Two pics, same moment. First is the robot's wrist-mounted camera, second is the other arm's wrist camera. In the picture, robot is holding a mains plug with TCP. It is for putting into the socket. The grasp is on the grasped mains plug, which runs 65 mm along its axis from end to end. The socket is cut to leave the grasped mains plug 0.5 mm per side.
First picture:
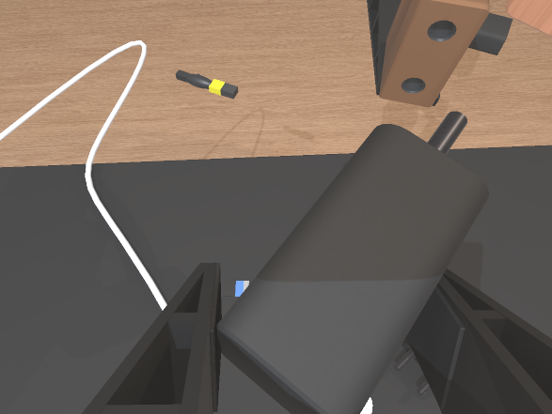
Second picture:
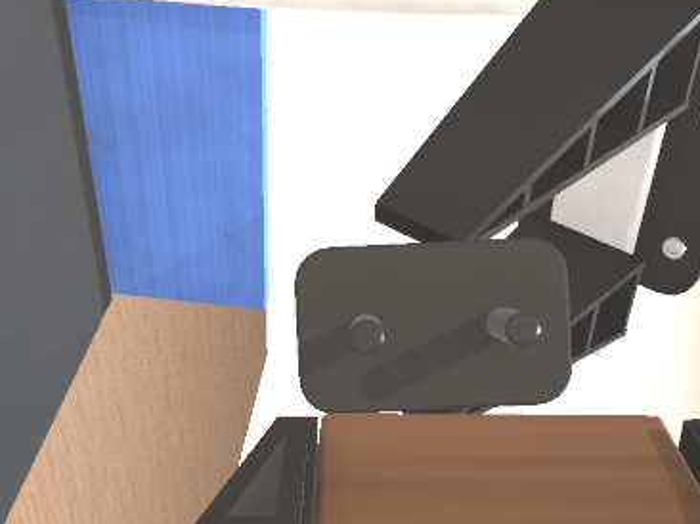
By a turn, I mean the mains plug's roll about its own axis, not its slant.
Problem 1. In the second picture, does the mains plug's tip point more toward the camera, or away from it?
Toward
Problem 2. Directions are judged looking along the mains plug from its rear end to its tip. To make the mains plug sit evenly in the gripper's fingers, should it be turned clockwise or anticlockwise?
Anticlockwise
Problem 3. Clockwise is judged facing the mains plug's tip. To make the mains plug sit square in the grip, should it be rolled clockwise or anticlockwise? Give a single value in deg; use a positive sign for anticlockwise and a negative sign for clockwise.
-4
